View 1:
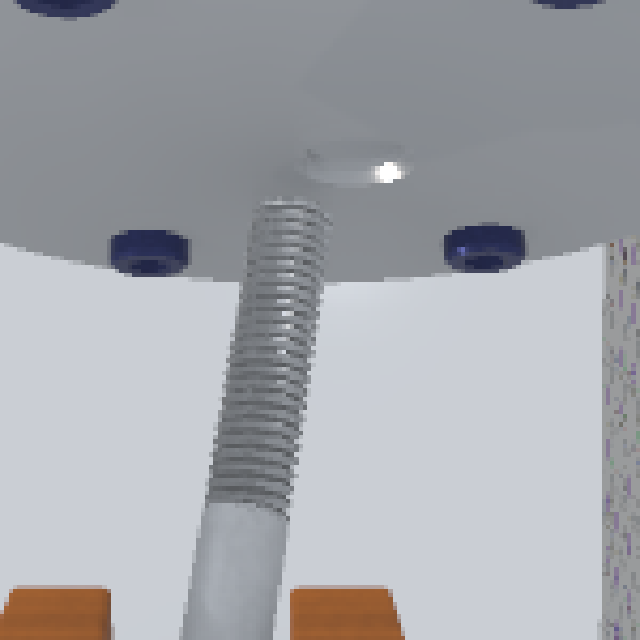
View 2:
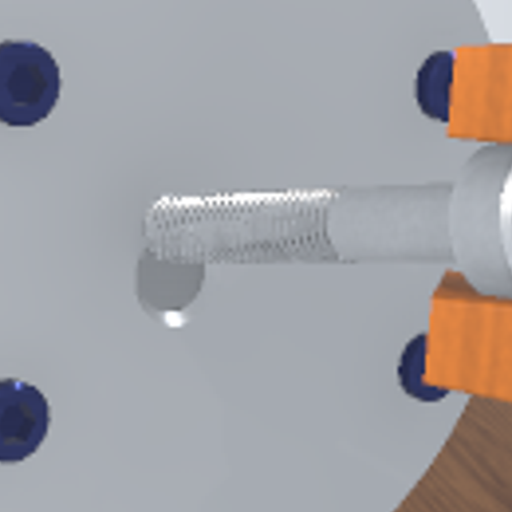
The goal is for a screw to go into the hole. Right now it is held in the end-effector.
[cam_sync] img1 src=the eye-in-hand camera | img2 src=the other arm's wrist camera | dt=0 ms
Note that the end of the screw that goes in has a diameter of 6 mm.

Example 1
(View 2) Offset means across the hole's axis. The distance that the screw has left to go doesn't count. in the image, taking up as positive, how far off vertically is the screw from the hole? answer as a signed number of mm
+3.6 mm
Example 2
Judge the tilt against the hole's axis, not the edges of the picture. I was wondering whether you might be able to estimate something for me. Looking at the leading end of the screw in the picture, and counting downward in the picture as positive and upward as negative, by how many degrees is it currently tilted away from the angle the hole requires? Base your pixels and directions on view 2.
+9°
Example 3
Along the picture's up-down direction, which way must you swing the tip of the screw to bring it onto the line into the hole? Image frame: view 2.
Upward
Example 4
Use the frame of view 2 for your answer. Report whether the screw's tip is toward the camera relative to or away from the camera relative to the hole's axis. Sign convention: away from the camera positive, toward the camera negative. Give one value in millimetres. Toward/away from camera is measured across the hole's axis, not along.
-4.0
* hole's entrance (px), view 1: (355, 162)
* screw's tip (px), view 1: (293, 212)
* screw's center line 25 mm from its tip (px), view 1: (238, 560)
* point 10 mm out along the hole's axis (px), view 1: (360, 297)
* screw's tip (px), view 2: (170, 228)
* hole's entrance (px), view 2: (178, 275)
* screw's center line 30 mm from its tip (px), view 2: (430, 223)
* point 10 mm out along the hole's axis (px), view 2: (250, 294)
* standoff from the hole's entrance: 2.6 mm
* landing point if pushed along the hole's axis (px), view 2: (151, 224)
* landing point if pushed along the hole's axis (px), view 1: (292, 179)
